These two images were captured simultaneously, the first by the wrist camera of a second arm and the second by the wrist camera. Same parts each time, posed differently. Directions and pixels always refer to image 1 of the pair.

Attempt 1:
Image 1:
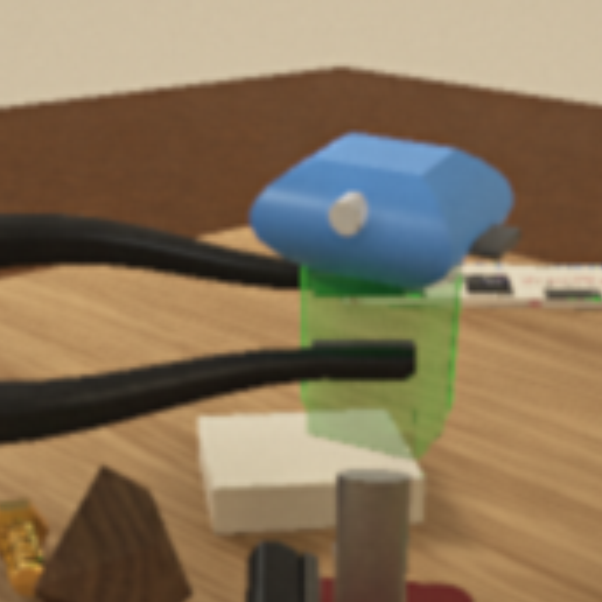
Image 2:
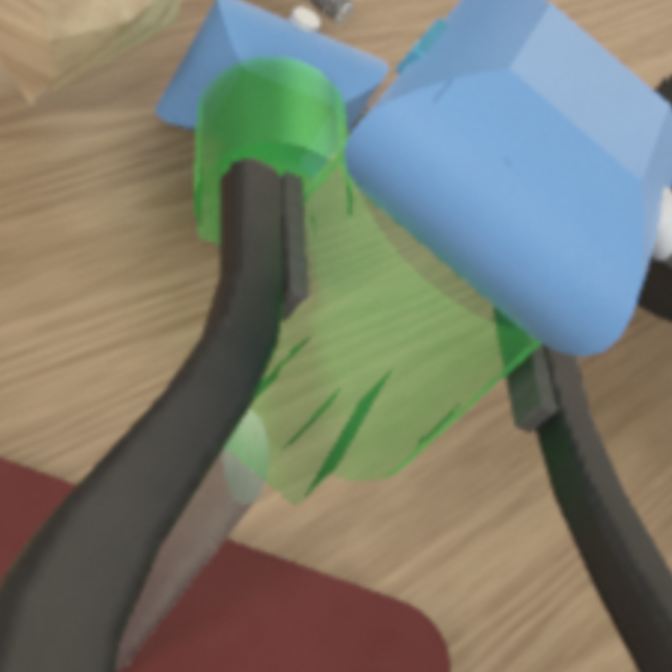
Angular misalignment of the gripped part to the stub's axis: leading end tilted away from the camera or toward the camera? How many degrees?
Away, 7 deg

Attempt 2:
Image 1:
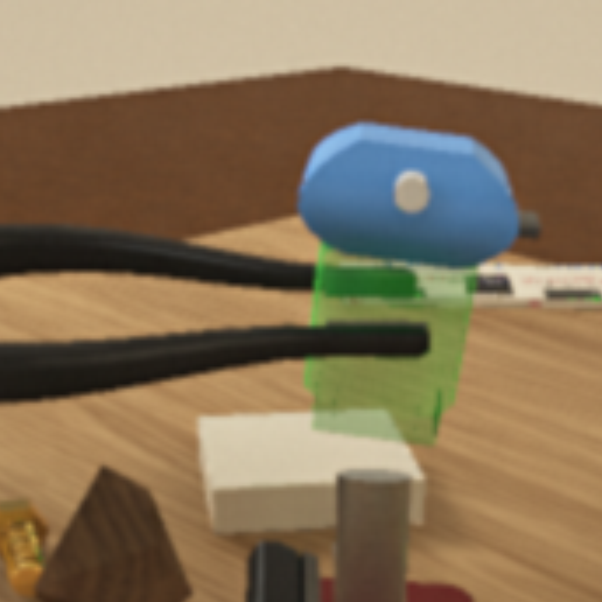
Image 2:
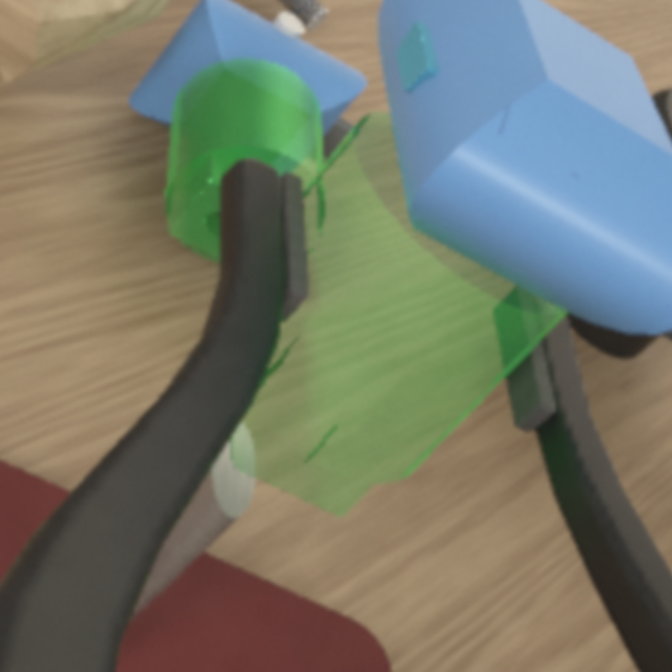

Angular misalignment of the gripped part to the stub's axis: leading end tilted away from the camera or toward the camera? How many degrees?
0 deg

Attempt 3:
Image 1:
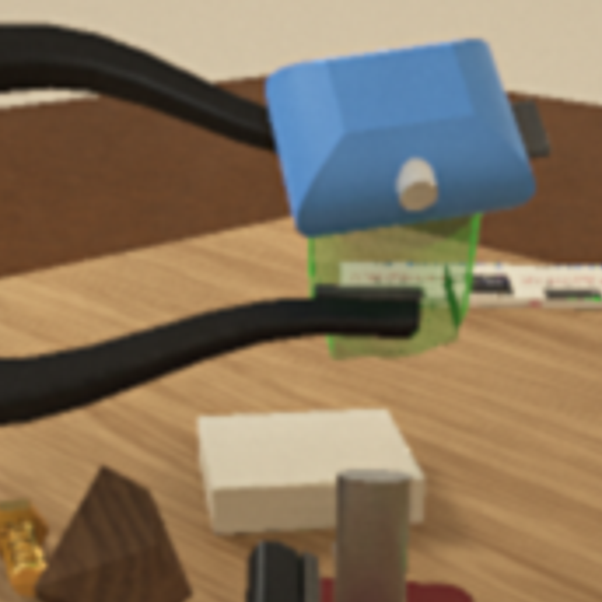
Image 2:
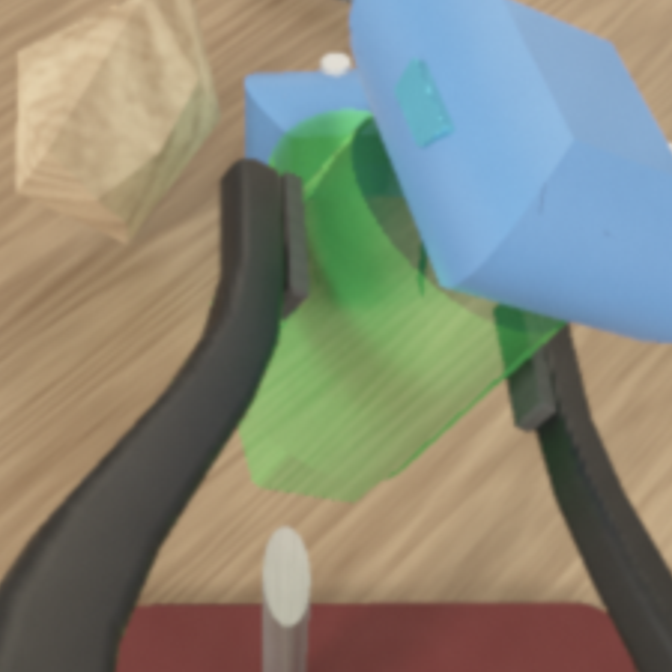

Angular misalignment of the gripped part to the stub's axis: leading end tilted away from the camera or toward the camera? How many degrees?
Away, 33 deg

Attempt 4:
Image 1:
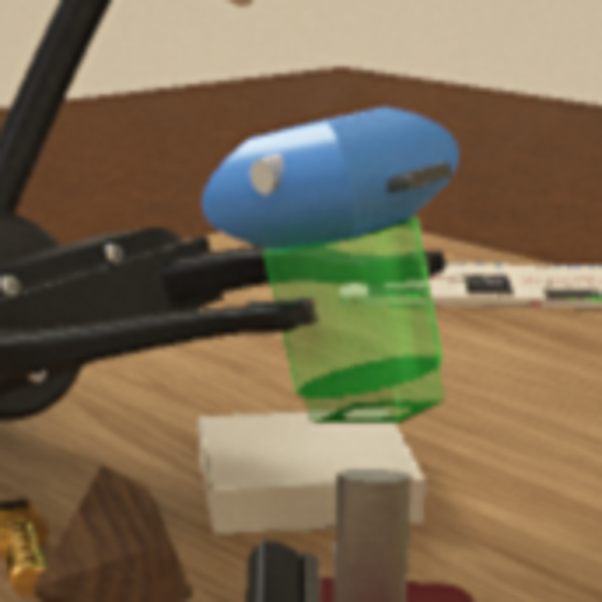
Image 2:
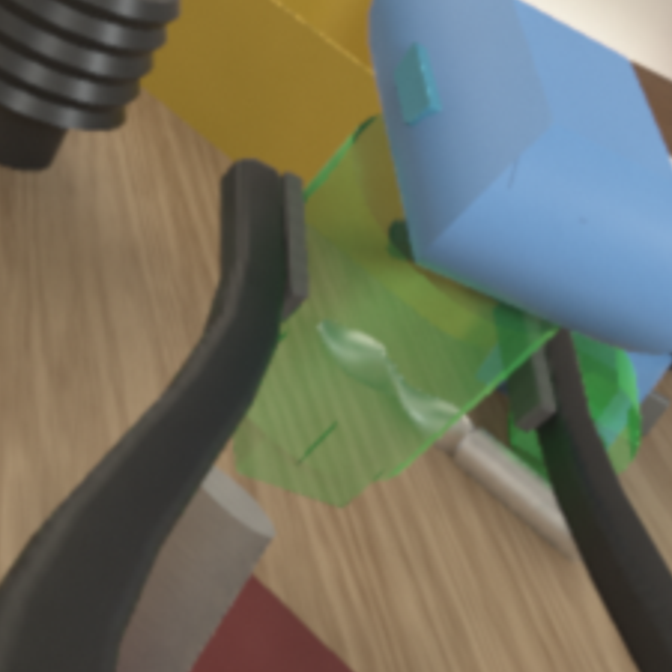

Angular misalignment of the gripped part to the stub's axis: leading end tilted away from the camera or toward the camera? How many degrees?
Toward, 8 deg

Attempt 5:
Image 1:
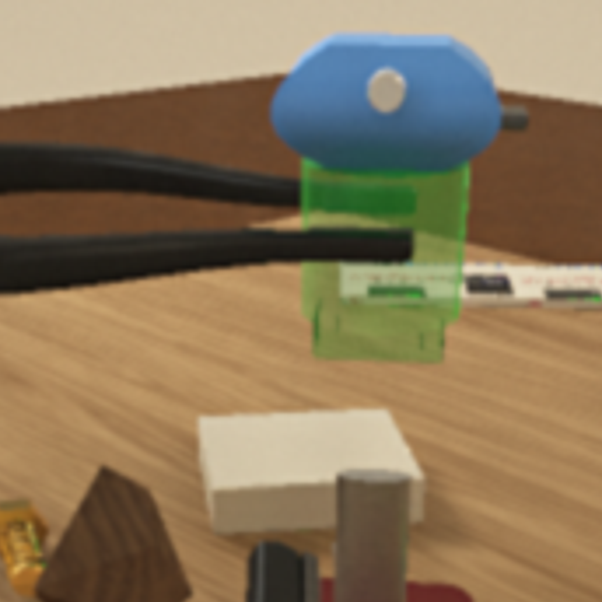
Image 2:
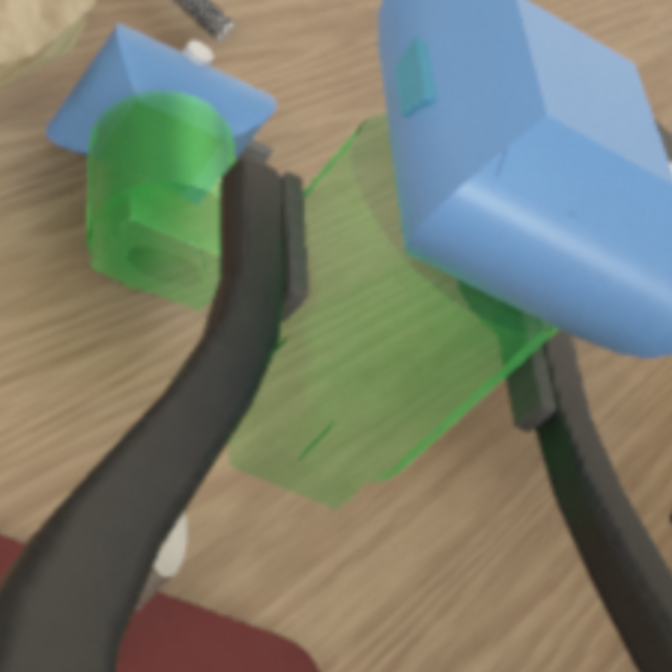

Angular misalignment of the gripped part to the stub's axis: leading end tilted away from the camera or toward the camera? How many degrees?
0 deg

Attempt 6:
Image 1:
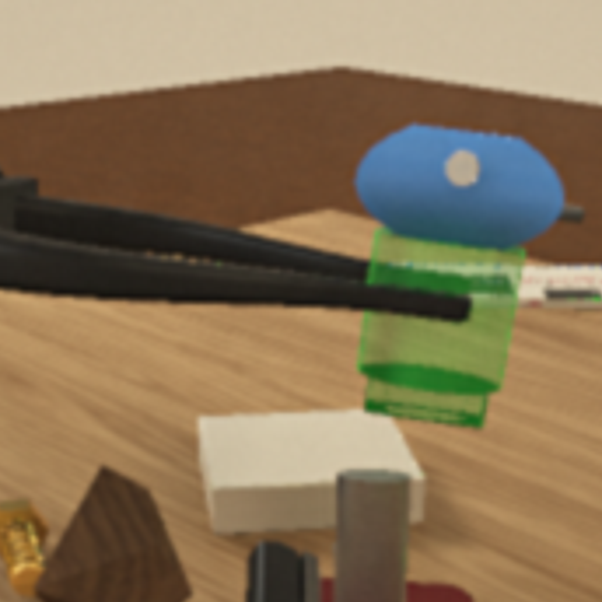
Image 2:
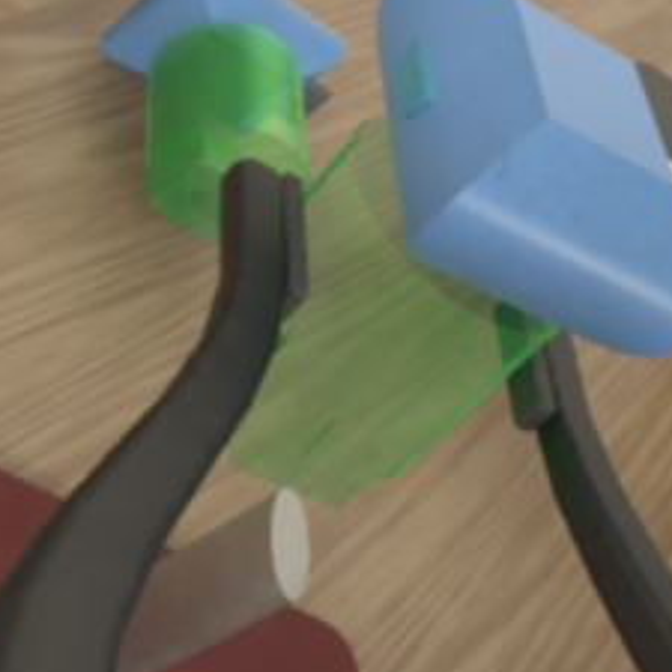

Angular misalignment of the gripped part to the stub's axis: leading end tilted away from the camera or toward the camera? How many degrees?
Toward, 9 deg
